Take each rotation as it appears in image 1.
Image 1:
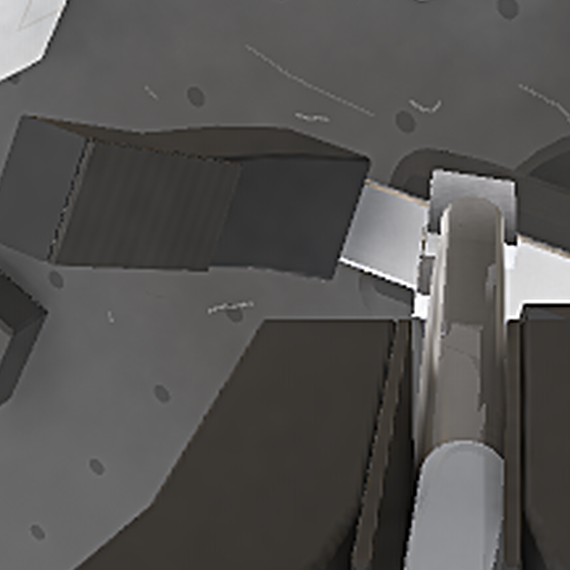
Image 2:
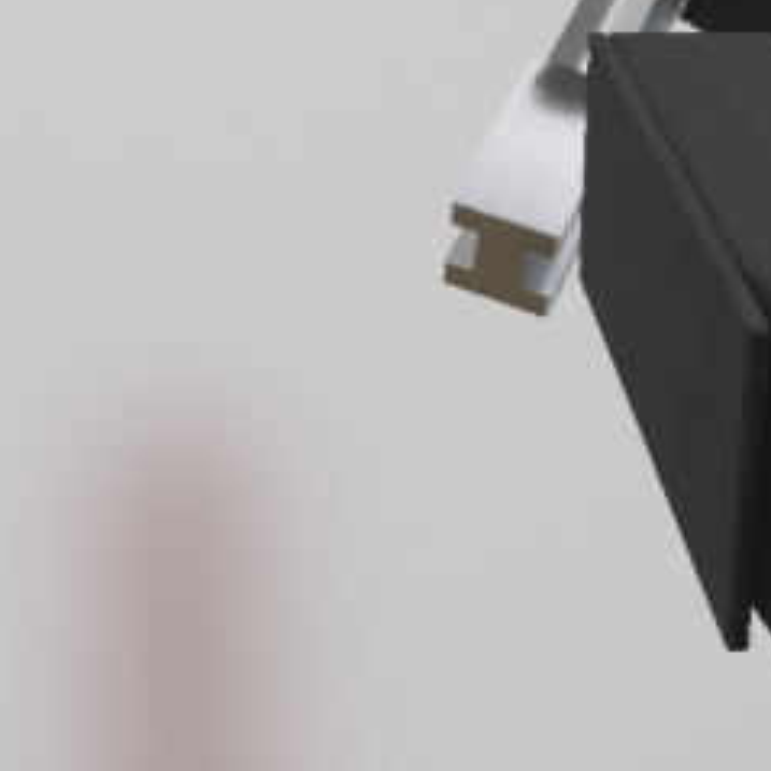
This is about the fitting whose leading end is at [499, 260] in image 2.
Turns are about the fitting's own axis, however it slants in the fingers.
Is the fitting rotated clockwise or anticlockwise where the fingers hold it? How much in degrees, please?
Clockwise, 10 deg
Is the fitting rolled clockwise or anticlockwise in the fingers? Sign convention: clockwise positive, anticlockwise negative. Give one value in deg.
10
